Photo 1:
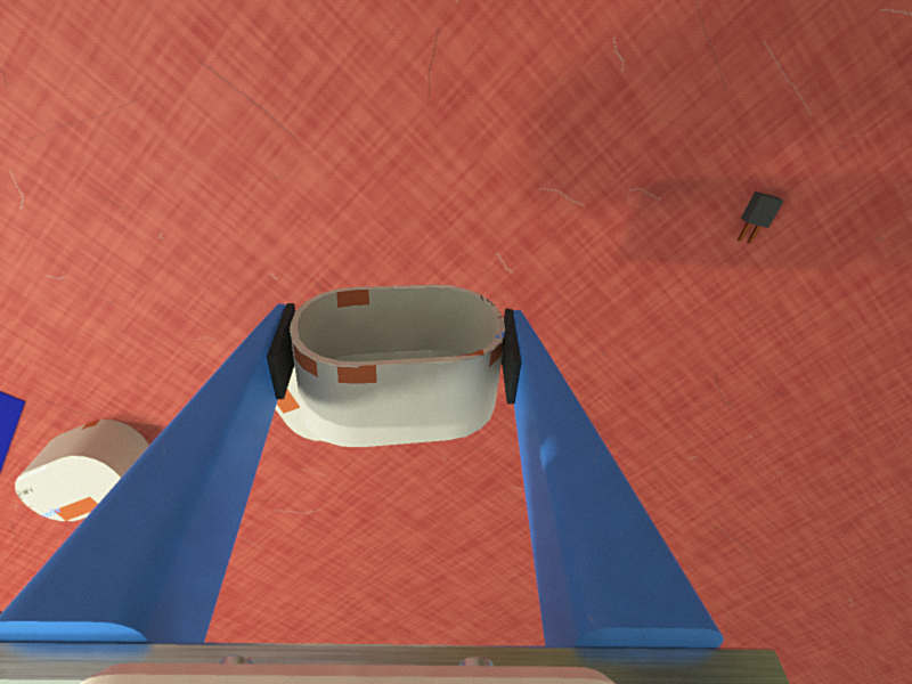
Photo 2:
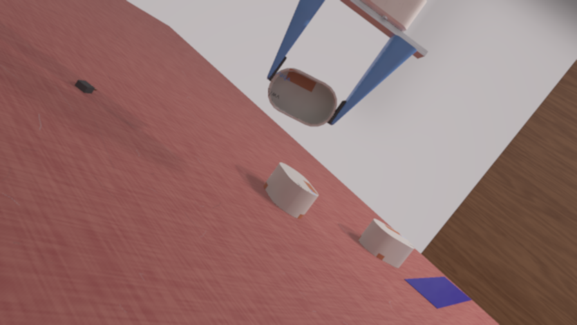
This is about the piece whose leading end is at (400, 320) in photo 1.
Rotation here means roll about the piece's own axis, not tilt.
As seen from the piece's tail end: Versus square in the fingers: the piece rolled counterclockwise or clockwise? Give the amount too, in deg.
Clockwise, 9.0 degrees

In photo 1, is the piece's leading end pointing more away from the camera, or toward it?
Toward

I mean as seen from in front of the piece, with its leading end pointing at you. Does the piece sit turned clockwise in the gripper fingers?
No

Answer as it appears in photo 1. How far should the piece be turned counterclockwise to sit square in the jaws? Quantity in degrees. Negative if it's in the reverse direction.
-9.0

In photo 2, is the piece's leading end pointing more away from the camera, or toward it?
Toward
